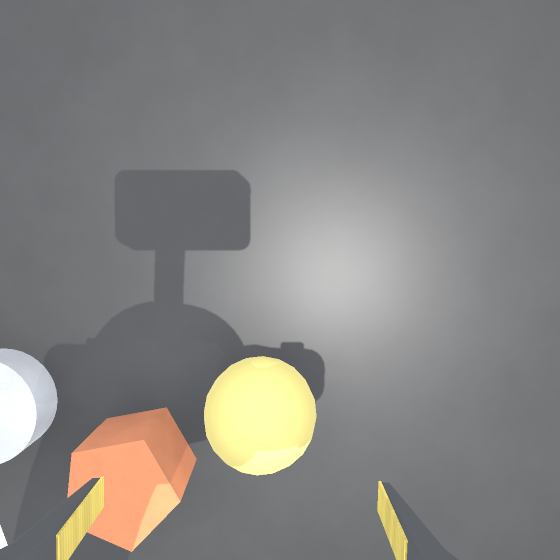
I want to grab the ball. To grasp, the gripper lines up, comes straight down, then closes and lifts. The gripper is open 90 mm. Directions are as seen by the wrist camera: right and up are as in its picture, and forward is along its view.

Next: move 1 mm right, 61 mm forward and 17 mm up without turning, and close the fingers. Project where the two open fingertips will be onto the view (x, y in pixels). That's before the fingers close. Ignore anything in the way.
[161, 390] and [348, 393]

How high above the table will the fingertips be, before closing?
66 mm

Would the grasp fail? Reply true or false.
true

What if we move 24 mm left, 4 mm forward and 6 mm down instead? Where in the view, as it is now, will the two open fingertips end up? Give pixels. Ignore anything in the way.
[38, 502] and [305, 506]

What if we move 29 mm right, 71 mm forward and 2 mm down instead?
[223, 420] and [400, 423]
